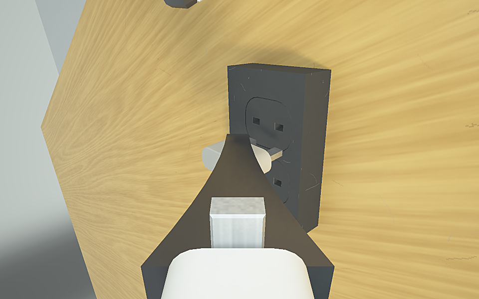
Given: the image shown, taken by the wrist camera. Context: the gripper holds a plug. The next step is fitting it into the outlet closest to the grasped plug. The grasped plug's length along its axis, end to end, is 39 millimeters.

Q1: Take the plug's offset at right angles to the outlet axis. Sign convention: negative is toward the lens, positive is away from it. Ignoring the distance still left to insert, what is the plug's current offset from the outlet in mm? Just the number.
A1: -4.5

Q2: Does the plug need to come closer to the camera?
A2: No.

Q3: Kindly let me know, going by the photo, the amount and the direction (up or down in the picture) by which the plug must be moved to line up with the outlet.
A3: Up, 13.8 mm

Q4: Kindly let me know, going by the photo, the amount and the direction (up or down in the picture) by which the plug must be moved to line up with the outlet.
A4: Up, 13.8 mm

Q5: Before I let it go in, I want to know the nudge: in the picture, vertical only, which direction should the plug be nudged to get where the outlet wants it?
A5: Up

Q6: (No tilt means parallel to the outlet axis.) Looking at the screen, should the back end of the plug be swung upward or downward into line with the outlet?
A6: upward

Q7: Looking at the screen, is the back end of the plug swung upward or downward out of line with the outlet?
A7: downward

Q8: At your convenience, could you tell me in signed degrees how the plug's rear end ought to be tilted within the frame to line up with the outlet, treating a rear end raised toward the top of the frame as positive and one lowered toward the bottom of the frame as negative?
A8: +4°

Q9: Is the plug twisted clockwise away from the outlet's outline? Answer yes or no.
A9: Yes

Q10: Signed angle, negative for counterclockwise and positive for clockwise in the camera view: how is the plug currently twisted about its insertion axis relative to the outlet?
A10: 5°

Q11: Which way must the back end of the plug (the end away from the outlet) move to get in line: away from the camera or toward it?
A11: Away from the camera

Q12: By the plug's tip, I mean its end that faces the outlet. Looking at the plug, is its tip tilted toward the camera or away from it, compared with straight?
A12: away

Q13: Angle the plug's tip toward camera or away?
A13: toward
